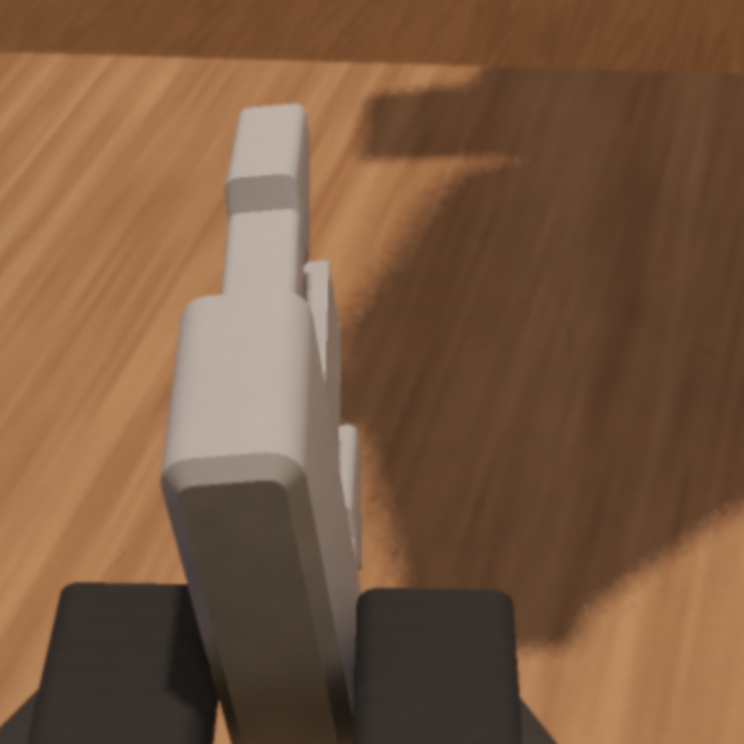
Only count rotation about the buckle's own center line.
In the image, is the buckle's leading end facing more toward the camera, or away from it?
Away
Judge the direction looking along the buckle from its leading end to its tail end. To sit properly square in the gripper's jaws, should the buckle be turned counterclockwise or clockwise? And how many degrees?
Counterclockwise, 7 degrees
